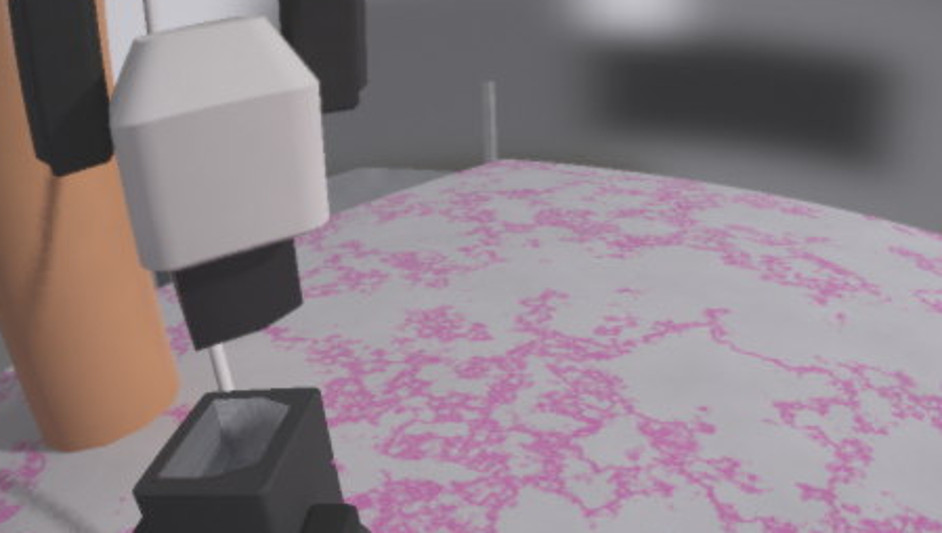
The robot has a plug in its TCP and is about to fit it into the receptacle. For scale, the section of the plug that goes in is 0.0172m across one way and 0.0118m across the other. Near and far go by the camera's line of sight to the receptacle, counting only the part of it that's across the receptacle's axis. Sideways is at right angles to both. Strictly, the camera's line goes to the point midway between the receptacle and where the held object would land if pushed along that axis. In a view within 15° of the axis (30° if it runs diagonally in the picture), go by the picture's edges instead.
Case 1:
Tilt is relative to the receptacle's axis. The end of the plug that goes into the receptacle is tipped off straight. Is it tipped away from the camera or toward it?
away

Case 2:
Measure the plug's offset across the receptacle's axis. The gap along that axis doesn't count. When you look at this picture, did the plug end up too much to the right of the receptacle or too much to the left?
right

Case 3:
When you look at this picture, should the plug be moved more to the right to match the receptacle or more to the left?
left

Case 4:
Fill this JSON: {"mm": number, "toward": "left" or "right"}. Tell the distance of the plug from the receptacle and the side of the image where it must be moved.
{"mm": 4.4, "toward": "left"}

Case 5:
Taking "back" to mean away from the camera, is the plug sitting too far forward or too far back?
too far forward

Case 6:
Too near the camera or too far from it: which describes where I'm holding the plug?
Too near the camera.

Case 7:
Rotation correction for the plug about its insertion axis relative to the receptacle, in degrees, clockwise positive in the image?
+33.3

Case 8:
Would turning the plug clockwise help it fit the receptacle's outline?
Yes.
